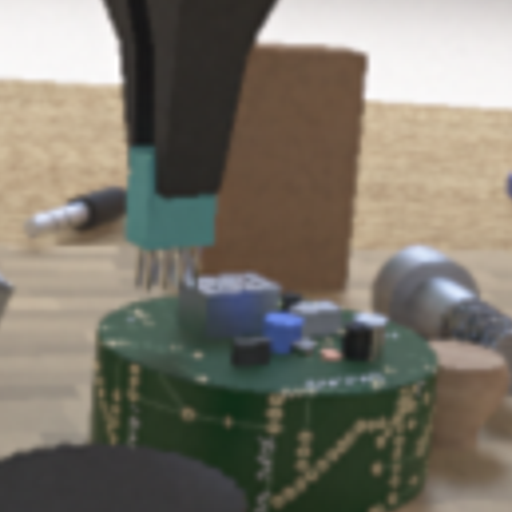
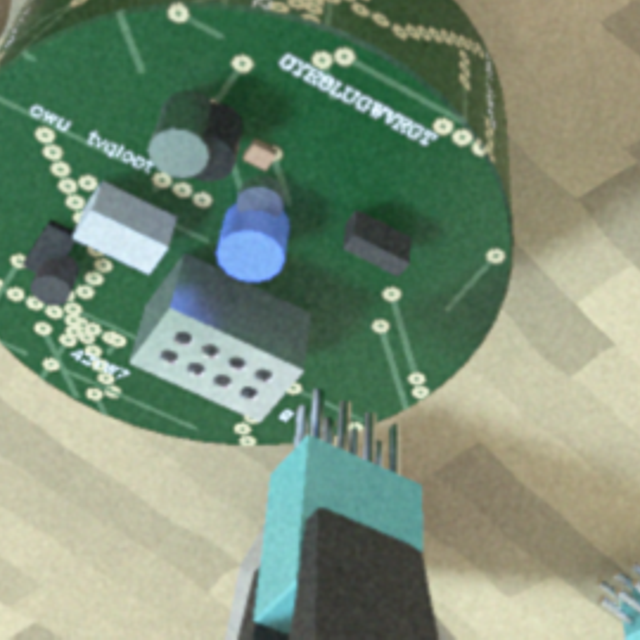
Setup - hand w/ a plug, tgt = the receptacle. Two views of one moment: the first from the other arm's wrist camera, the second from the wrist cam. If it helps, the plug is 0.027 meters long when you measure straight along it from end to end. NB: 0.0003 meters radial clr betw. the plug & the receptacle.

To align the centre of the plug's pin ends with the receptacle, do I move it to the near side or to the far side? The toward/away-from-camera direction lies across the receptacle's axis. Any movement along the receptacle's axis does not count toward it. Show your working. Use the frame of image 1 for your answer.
Image 1: tip at (167, 286), receptacle at (230, 283)
Image 2: tip at (349, 418), receptacle at (216, 366)
Let g be the gap along the axis, d the offset away from image 1's camera, and s the offset to the right in image 1
s ≈ -12.3 mm
In image 1 it looks -1.6 mm out along the axis: 0.97 g + 0.25 d = -1.6
In image 2 it looks 16.4 mm across the axis (right is positive): -0.8 d - 0.59 s = 16.4
Solving: g = 1.3 mm, d = -11.4 mm
Answer: far side
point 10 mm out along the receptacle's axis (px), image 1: (234, 234)
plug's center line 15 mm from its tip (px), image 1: (171, 210)
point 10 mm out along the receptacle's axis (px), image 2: (202, 434)
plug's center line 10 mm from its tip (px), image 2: (346, 489)
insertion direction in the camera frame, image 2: [0.03, -0.54, 0.84]
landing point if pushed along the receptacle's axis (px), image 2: (350, 410)
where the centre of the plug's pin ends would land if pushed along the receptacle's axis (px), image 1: (166, 292)
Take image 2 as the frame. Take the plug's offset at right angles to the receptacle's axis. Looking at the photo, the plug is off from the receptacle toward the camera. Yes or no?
No
